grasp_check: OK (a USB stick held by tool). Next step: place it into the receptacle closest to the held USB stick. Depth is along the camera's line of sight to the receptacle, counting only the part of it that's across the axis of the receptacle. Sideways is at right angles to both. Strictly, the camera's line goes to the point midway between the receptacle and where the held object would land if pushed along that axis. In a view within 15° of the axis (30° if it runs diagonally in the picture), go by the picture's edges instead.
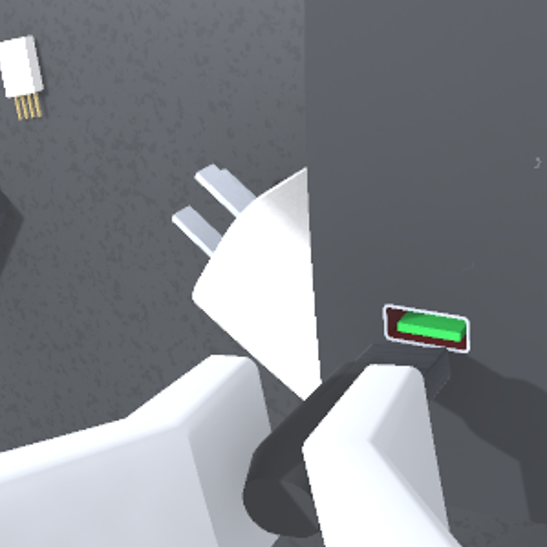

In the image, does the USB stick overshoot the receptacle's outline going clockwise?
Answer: No.

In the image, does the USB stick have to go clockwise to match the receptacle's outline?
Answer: Yes.

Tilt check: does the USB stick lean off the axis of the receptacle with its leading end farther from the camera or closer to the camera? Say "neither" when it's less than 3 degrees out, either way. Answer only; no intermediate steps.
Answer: neither

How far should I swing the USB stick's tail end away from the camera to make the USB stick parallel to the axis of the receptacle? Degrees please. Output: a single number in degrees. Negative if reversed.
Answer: 2

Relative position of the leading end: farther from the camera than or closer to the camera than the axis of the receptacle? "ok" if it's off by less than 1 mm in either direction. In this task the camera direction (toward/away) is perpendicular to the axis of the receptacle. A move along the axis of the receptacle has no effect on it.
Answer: Farther

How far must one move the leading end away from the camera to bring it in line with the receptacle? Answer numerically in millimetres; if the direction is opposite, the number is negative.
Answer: -4.9

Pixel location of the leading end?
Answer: (411, 359)

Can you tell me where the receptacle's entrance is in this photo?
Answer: (426, 328)

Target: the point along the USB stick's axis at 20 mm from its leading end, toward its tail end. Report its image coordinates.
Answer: (354, 424)

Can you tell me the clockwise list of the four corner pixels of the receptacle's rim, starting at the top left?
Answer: (386, 306), (466, 320), (466, 350), (387, 336)

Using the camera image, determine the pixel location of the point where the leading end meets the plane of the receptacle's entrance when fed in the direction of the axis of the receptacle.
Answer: (414, 356)

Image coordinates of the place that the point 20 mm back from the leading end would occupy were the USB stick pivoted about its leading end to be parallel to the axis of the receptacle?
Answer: (353, 429)
